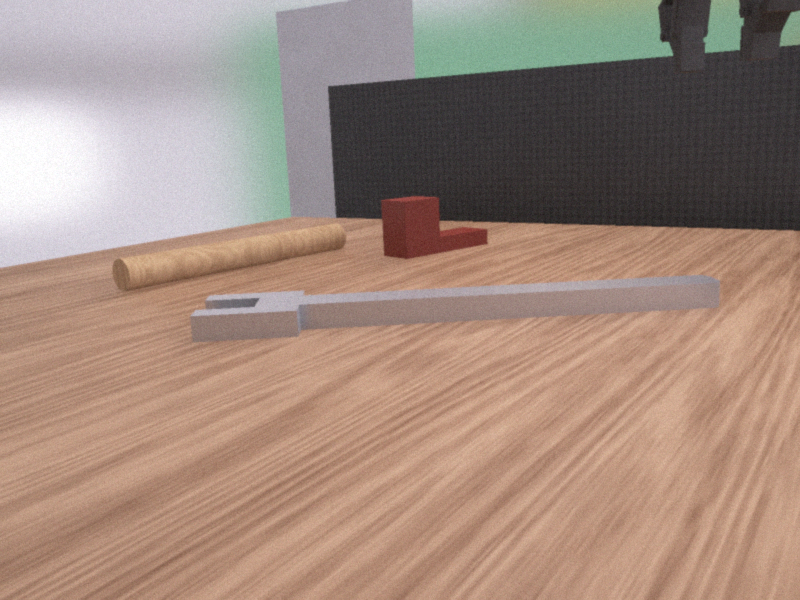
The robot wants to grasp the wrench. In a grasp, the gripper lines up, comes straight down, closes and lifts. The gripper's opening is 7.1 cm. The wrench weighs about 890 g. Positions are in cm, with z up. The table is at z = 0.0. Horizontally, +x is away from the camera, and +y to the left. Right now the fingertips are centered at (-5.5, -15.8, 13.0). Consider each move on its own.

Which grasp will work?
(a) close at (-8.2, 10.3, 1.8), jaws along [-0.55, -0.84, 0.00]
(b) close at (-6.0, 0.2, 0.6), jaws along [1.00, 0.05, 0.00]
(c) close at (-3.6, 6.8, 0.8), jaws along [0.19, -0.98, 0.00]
(b)
